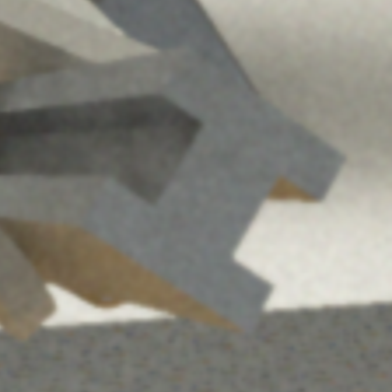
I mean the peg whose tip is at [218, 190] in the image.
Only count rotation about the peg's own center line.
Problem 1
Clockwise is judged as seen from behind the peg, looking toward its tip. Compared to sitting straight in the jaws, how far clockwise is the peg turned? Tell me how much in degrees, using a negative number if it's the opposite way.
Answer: 19

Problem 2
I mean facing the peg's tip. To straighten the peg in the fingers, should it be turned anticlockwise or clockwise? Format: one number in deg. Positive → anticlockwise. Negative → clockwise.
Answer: -19

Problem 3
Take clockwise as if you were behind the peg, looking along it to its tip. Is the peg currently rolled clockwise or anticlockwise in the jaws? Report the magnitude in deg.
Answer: clockwise, 19°

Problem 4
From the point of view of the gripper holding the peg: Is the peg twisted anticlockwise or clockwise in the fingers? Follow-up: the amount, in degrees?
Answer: clockwise, 19°
